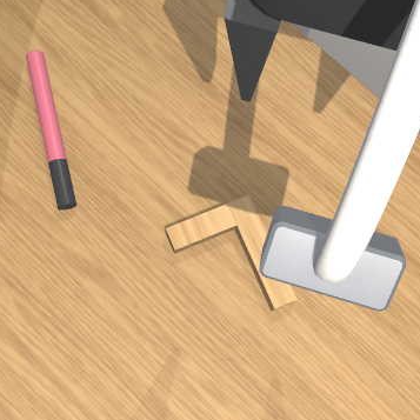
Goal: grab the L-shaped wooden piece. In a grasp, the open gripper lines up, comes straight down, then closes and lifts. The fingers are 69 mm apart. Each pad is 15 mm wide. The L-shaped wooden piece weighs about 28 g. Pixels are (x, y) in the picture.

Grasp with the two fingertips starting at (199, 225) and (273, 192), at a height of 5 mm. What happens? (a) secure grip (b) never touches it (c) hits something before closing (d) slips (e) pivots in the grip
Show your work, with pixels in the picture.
Way in: a finger hits the L-shaped wooden piece at (198, 230).
Answer: c
